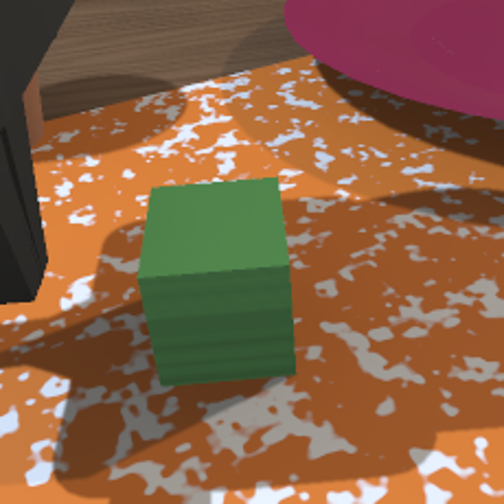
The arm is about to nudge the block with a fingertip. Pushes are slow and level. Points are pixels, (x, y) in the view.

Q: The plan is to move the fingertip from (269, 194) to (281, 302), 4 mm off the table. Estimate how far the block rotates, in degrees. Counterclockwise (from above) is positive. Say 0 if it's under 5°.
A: -28
